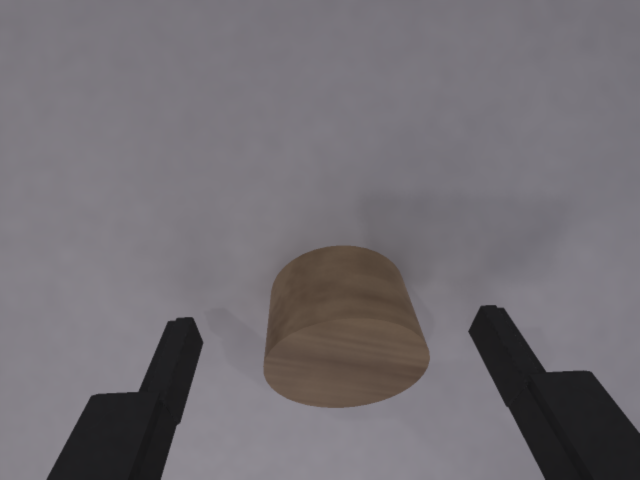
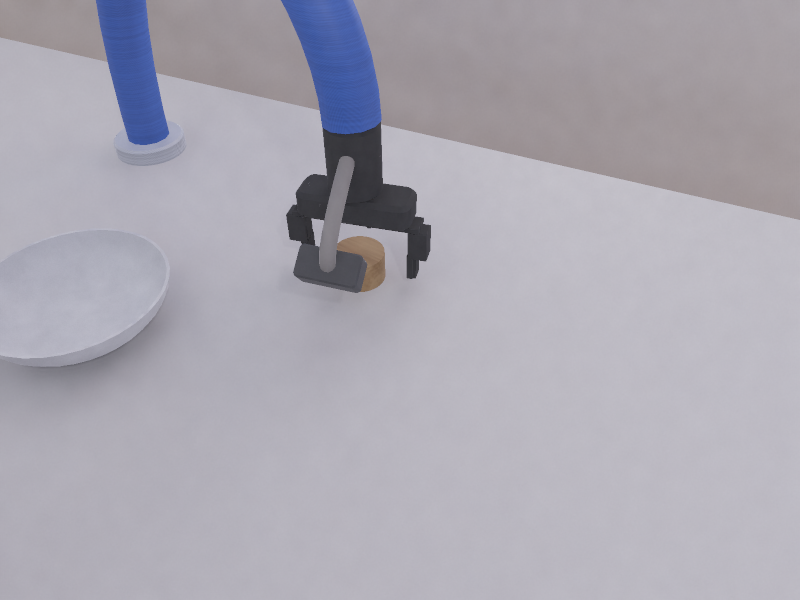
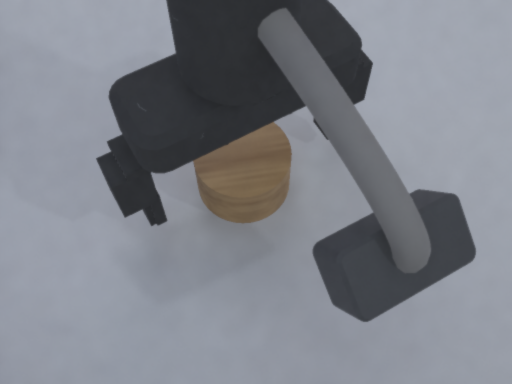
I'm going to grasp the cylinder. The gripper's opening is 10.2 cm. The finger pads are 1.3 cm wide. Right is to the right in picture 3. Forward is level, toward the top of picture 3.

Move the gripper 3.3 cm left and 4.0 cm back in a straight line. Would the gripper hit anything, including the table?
Yes
